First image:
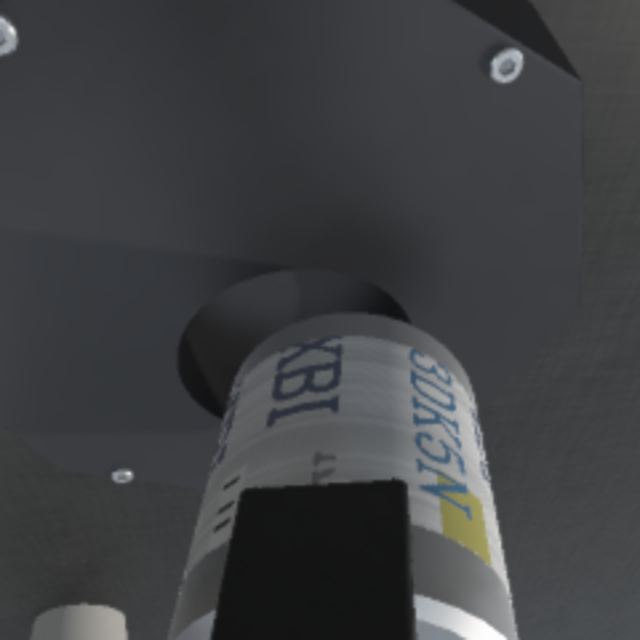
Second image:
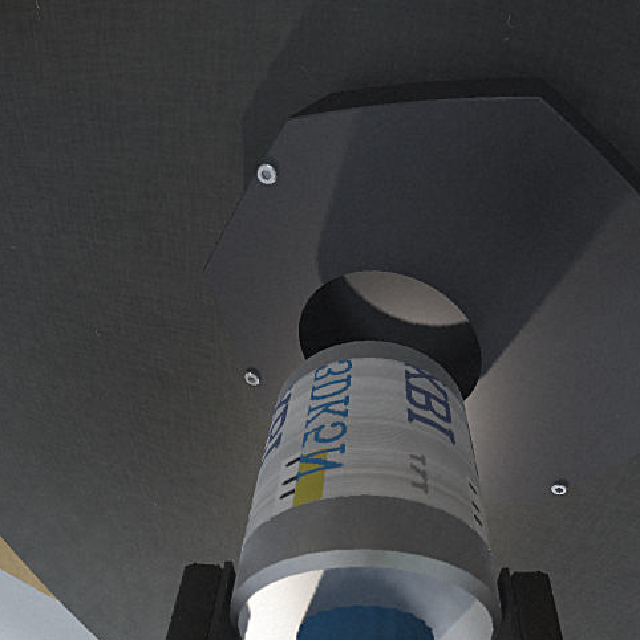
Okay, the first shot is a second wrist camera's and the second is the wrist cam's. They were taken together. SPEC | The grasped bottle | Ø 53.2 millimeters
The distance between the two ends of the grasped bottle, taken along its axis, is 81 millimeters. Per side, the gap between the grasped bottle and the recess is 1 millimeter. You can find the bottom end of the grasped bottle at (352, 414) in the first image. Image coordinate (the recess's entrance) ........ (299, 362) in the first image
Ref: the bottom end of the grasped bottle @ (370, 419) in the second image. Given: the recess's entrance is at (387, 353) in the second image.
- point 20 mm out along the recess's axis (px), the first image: (309, 430)
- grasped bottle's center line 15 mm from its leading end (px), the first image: (351, 460)
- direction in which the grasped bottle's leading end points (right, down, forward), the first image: [0.00, -0.67, 0.75]
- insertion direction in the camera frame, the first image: [-0.17, -0.82, 0.55]
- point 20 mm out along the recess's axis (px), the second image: (367, 399)
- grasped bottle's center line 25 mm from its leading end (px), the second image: (368, 481)
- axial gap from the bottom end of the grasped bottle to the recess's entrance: 17.8 mm
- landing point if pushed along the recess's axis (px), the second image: (386, 378)
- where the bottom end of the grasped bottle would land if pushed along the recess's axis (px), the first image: (341, 354)
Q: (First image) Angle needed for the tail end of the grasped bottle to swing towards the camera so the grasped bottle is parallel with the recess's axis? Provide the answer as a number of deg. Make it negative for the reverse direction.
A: -15.2
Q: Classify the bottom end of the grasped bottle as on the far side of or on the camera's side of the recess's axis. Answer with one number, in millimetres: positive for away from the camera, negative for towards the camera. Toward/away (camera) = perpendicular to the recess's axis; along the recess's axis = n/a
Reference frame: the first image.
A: -0.2
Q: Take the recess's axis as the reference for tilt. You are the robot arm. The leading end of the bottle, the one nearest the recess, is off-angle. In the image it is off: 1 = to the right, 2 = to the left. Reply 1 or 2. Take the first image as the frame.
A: 1
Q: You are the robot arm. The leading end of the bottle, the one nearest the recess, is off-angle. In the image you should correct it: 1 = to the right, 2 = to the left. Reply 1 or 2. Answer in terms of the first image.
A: 2
